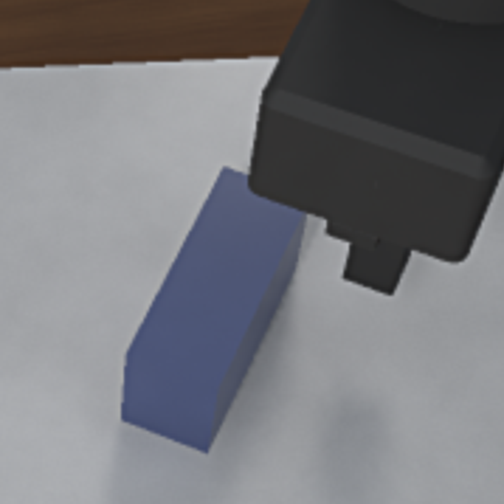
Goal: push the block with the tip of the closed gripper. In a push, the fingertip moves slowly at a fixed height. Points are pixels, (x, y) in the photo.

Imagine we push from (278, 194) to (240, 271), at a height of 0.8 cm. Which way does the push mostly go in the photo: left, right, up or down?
down

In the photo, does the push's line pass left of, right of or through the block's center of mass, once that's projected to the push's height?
Through it

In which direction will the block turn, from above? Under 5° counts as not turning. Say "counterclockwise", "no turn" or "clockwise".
no turn
